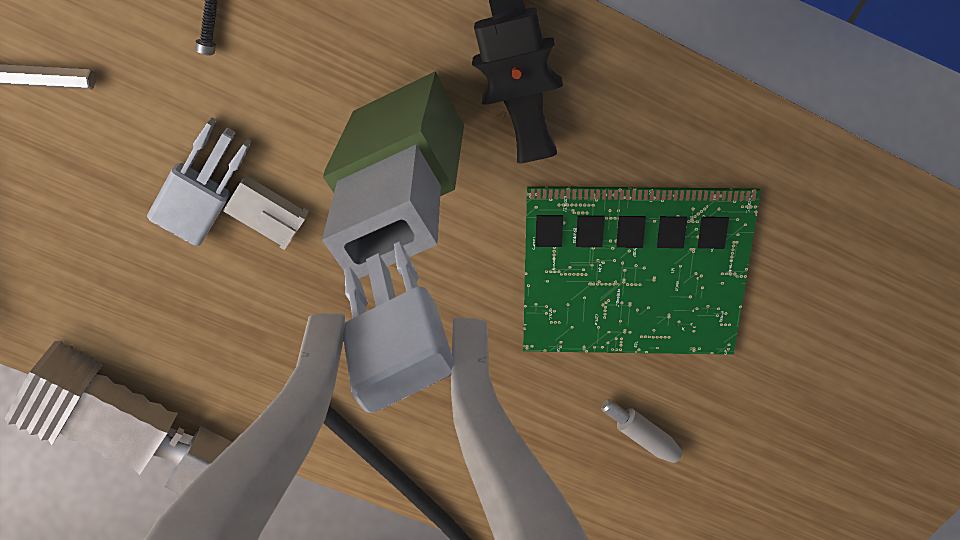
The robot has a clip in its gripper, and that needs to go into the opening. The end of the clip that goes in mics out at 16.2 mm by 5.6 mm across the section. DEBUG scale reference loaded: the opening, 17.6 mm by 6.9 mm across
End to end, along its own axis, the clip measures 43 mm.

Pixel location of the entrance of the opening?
(379, 242)
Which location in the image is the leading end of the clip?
(377, 263)
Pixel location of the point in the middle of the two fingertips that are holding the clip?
(399, 323)
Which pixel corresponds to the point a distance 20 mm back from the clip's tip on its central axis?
(388, 313)
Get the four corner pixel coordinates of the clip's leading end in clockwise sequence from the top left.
(343, 269), (399, 241), (410, 258), (355, 285)
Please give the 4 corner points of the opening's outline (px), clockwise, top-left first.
(341, 245), (404, 217), (417, 239), (356, 266)
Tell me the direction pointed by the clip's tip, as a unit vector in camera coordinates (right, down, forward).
[-0.22, -0.54, 0.81]
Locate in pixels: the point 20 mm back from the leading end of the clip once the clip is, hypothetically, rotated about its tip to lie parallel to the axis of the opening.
(369, 315)
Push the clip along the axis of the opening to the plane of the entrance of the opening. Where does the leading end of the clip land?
(381, 234)
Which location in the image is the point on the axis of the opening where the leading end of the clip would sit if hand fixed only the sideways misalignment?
(375, 271)
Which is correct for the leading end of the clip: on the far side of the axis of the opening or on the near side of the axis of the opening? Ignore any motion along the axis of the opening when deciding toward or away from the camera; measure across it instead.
Near side
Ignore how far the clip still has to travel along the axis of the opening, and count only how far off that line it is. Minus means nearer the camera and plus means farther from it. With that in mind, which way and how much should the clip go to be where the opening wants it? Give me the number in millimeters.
+2.2 mm
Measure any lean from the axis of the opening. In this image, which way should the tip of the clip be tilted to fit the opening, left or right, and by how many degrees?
Right, 12 degrees
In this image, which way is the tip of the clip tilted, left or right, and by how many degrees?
Left, 12 degrees
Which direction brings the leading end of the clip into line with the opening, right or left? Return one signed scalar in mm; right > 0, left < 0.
-0.2
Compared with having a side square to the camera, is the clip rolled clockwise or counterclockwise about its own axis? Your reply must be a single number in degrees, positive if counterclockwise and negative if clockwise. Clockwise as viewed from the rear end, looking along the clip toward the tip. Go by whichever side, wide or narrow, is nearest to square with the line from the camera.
17
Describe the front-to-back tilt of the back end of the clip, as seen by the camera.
Leaning toward the camera
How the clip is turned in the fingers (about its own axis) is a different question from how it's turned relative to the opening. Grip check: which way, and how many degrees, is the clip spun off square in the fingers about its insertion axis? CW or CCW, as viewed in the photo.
CCW 26°
